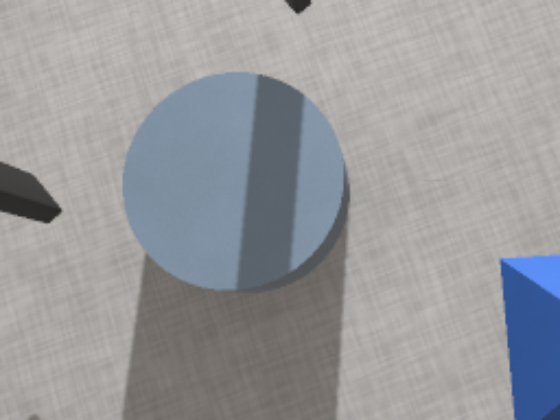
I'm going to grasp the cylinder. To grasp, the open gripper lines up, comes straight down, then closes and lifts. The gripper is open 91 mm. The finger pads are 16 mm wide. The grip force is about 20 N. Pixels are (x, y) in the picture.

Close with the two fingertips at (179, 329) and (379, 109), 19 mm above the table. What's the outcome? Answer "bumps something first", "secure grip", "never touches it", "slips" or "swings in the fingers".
secure grip
